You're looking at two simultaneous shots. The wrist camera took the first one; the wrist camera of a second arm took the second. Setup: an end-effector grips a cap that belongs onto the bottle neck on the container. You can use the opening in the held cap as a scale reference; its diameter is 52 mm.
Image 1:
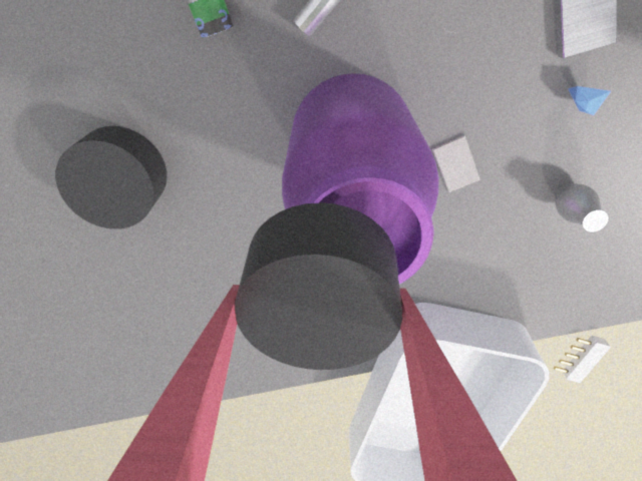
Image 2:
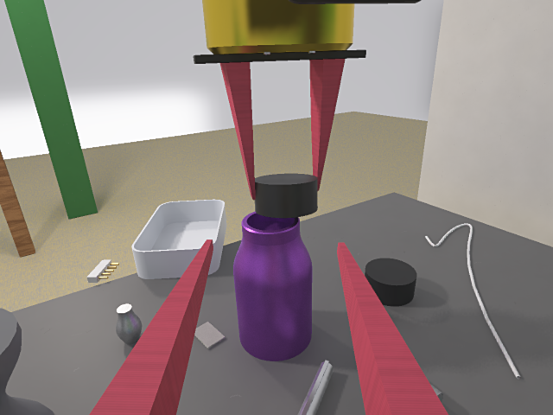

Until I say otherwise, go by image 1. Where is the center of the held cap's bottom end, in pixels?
x=321, y=263
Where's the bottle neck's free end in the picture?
x=366, y=240
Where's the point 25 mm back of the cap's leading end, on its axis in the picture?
x=318, y=311
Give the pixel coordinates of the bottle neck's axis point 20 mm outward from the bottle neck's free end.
x=371, y=270
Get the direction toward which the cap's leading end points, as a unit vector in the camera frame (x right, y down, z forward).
[0.05, -0.62, 0.78]
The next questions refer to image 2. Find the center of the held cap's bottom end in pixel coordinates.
x=286, y=209
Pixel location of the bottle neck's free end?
x=270, y=219
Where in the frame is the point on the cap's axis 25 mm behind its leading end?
x=285, y=182
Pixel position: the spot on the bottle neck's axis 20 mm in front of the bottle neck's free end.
x=269, y=198
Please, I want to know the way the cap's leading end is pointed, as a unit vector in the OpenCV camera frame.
[0.04, 0.97, 0.25]
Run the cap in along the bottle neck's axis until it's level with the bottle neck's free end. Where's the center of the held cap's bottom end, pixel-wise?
x=286, y=213
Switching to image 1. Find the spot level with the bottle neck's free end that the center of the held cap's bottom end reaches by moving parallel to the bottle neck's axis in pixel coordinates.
x=321, y=257
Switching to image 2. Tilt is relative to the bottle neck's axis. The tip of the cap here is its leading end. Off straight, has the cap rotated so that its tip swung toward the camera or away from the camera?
Toward the camera
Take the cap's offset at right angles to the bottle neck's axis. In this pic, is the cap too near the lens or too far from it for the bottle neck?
Too far
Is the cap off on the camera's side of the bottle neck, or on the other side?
the other side
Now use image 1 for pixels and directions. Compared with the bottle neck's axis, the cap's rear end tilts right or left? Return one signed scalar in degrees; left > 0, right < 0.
+3
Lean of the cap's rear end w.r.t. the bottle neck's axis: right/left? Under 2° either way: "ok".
Left
